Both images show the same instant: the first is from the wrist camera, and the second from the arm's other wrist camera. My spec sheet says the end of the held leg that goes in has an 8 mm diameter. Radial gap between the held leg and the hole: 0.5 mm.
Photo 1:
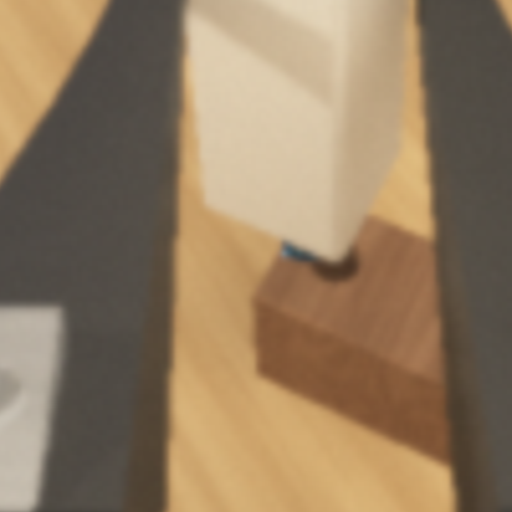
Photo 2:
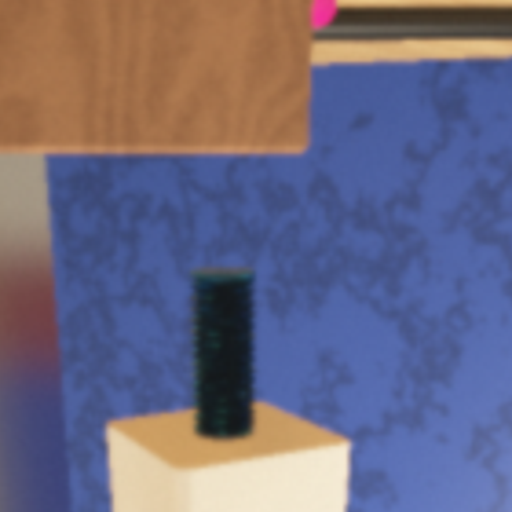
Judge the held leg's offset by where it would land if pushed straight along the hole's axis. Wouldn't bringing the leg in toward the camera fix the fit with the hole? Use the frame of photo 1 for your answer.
No
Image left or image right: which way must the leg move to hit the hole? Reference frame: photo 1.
Image right
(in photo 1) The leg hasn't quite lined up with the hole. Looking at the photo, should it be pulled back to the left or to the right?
It should be pulled back to the right.
